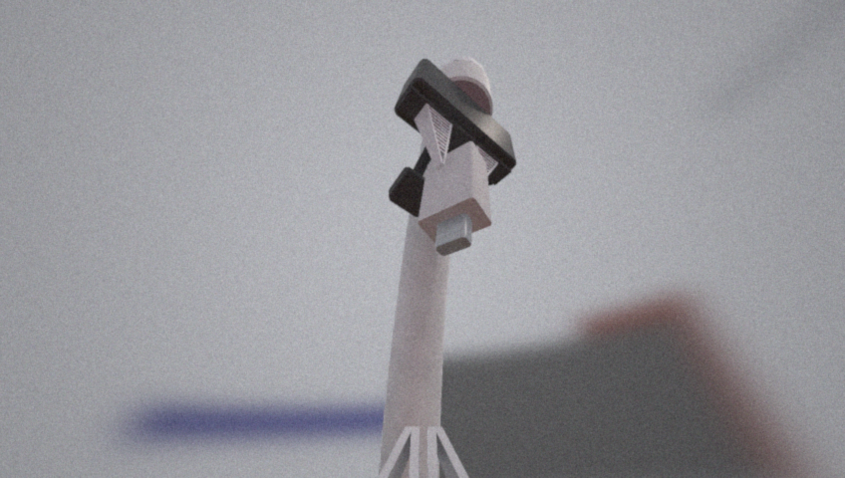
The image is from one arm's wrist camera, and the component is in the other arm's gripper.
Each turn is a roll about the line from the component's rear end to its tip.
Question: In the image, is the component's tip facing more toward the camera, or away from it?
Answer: toward
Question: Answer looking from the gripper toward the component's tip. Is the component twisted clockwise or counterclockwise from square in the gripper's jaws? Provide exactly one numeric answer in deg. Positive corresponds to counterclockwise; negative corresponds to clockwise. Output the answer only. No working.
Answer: 18
